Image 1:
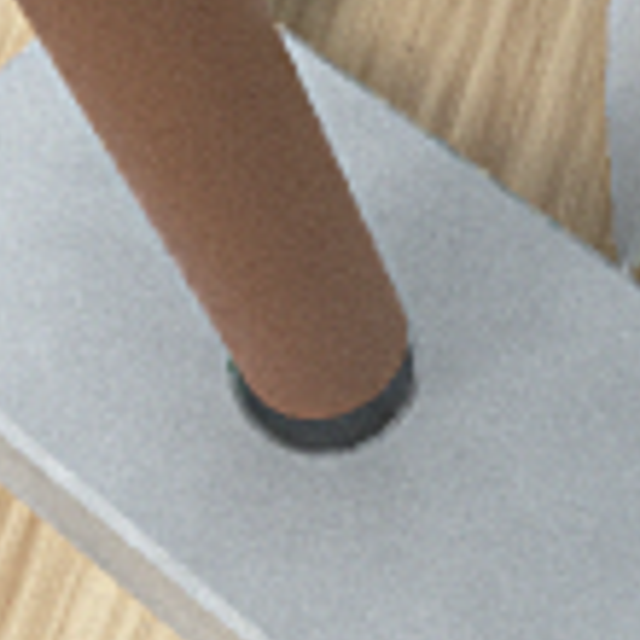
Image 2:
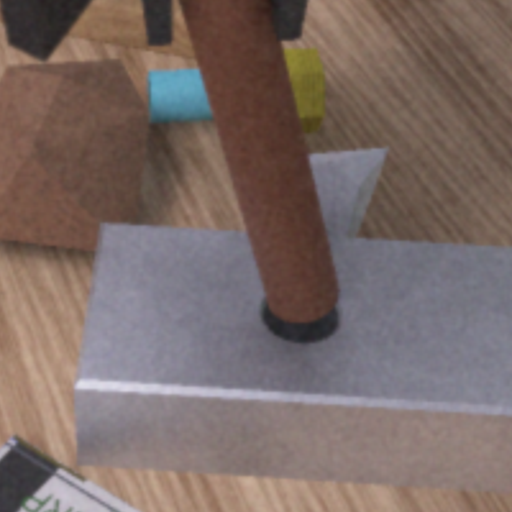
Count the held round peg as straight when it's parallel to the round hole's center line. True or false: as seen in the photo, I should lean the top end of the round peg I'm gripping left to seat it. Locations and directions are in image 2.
False

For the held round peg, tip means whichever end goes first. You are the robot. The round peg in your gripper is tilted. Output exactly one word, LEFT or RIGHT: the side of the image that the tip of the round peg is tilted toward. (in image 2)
RIGHT

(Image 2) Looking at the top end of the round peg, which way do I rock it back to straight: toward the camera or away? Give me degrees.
Away from the camera, 5°

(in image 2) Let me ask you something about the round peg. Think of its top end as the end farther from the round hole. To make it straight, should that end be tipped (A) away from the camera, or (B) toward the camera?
A
